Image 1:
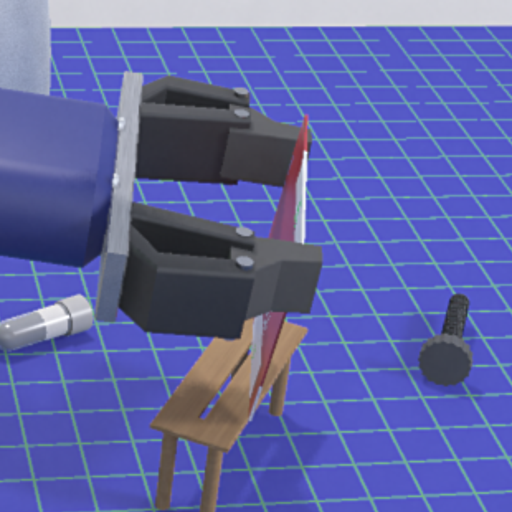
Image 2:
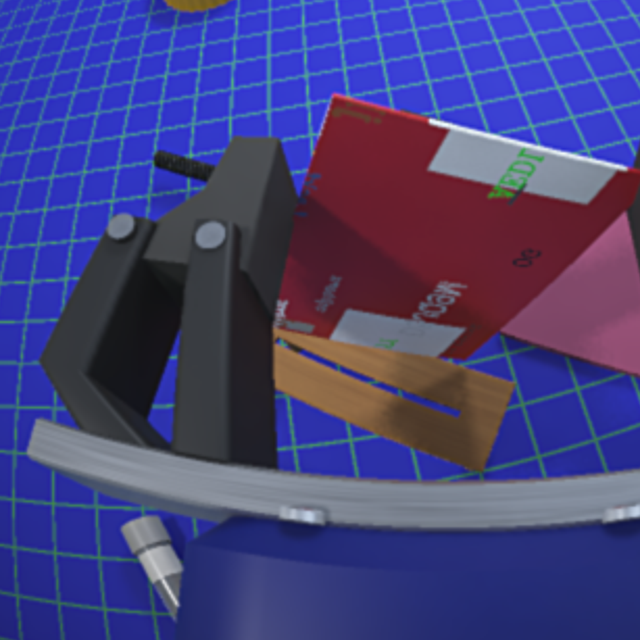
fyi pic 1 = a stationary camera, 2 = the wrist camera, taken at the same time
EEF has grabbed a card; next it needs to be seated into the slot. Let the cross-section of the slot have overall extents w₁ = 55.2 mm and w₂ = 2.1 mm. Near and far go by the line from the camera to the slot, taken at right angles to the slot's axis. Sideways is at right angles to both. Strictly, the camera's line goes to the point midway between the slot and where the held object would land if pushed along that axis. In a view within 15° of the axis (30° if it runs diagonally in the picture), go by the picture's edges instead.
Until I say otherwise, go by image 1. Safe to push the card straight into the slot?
Not yet. Swing the card's rear end 5° left and 23° farther from the camera, pivoting on its tip. Twist it 21° clockwise, as seen from its rear end. Shift the card 5.8 mm left and 2.1 mm farther from the camera. Then slide it straight in.
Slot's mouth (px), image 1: (231, 374)
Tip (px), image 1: (253, 349)
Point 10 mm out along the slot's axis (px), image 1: (235, 349)
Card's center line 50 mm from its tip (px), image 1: (281, 260)
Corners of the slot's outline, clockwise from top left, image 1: (256, 334), (262, 336), (204, 418), (198, 416)
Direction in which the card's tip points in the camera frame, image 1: [-0.08, 0.57, 0.82]
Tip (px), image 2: (365, 344)
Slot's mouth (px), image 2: (362, 377)
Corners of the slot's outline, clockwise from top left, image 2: (278, 336), (460, 410), (457, 417), (274, 342)
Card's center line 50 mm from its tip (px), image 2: (430, 256)
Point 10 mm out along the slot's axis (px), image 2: (356, 367)
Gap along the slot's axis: 12.4 mm
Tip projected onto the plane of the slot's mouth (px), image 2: (373, 359)
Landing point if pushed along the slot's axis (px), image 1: (248, 380)
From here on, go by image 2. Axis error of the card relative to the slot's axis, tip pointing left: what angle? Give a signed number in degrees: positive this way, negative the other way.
21
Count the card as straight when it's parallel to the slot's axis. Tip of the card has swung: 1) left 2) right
1
